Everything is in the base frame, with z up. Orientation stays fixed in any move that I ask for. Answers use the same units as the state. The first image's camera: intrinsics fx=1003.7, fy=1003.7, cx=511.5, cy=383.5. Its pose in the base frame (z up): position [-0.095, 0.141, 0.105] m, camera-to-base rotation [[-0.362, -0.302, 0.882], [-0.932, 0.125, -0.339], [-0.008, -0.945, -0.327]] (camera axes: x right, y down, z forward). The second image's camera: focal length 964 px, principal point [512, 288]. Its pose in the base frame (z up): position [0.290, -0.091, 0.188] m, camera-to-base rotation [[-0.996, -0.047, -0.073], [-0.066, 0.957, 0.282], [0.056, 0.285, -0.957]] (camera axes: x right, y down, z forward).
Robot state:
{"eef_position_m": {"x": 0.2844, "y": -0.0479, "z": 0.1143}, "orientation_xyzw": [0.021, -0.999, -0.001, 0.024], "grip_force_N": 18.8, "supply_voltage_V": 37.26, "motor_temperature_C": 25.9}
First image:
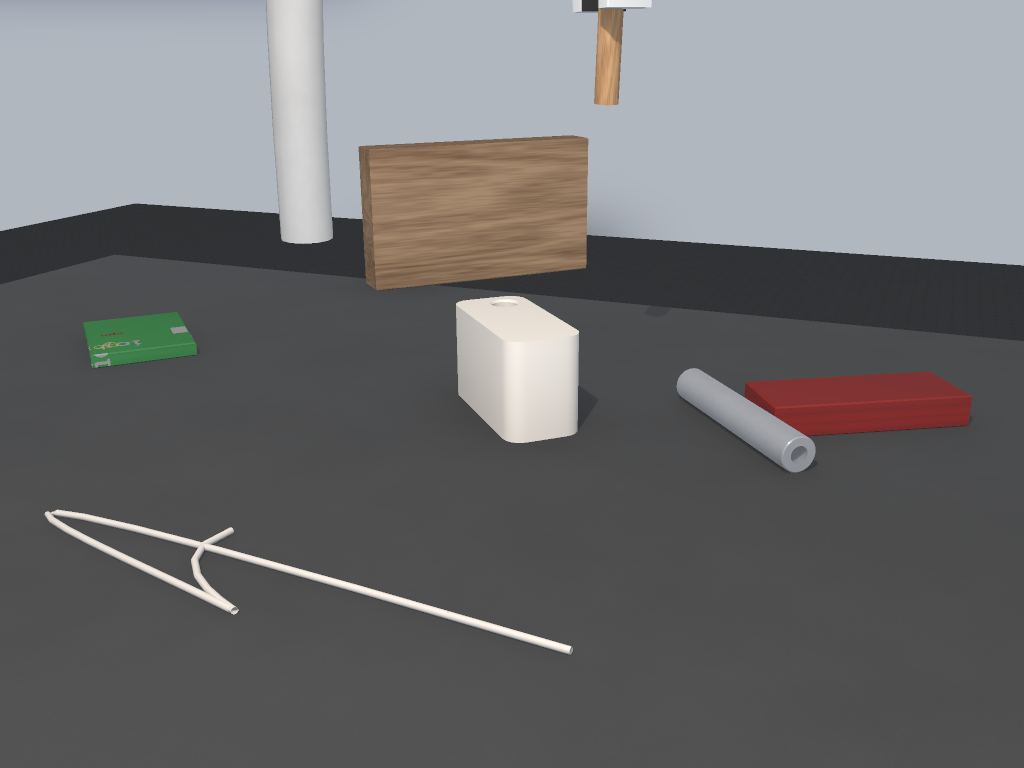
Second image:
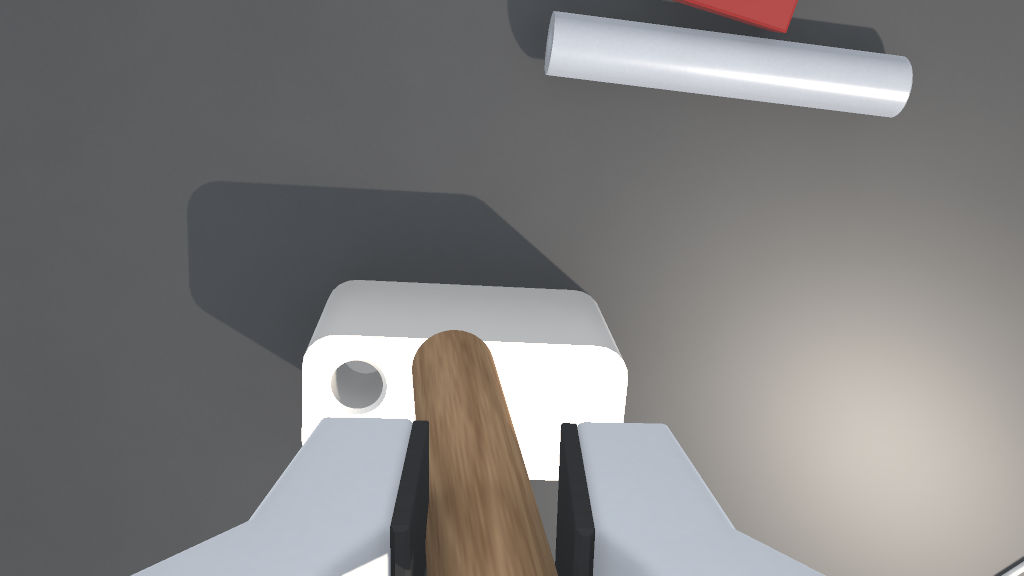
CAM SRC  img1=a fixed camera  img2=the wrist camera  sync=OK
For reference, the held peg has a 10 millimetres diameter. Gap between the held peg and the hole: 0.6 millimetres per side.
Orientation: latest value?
[0.021, -0.999, -0.001, 0.024]

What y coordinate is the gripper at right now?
-0.0479
